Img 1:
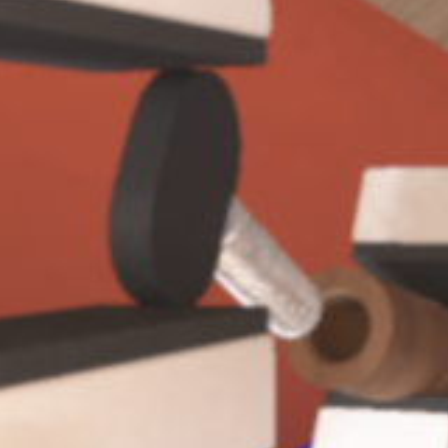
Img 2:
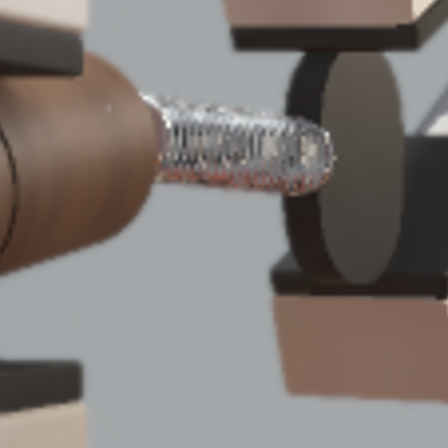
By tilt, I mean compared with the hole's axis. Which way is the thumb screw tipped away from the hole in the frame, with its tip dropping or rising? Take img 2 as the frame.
rising
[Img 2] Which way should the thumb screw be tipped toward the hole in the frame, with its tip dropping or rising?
dropping
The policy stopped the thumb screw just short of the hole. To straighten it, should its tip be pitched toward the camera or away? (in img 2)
Its tip should be pitched toward the camera.
